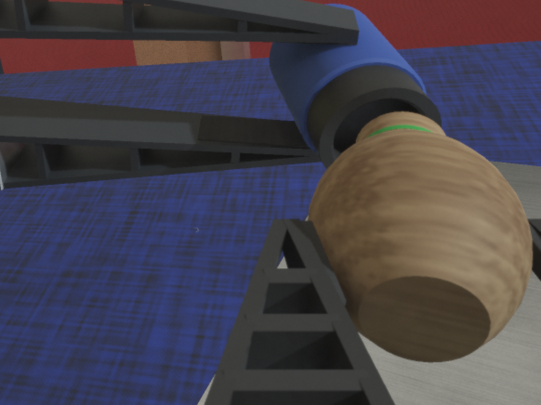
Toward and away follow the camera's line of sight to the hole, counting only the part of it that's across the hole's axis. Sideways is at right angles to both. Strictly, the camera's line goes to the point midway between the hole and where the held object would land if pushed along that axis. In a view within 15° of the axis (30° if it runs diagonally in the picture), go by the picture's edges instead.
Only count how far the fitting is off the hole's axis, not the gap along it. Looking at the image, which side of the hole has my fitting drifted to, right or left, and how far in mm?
Right, 2.8 mm
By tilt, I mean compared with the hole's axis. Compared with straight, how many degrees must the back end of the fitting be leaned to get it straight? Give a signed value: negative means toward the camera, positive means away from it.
+13°
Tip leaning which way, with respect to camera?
Away from the camera.
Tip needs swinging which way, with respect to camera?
Toward the camera.
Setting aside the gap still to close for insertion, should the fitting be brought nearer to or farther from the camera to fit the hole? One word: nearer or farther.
farther
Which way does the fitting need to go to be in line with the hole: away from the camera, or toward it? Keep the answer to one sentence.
It needs to go away from the camera.
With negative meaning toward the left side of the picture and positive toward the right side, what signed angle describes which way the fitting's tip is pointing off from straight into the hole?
+14°
